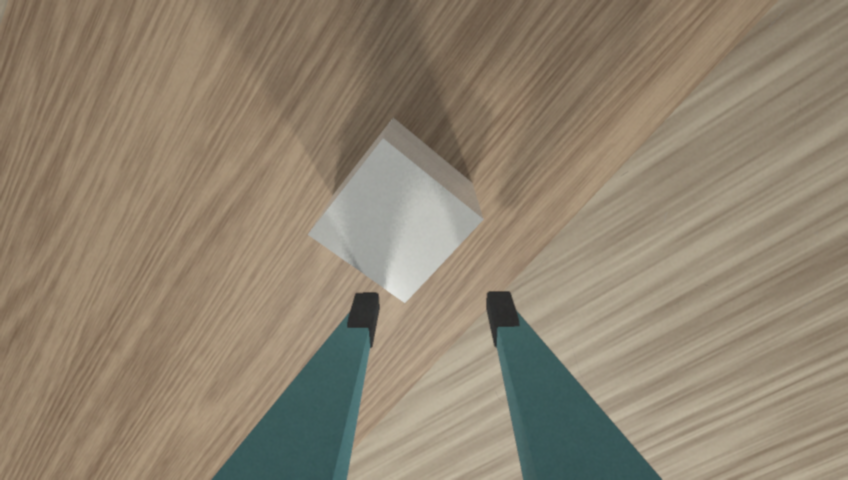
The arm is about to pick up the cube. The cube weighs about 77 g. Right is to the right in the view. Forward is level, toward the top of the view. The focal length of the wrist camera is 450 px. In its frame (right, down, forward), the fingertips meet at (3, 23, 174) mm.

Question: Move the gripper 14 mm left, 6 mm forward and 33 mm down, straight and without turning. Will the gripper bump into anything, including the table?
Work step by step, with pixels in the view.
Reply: Path of the gripper's tip: (432, 300) to (401, 251)
Height above the table: 41 mm to 8 mm
Nothing is in the way.
Answer: No
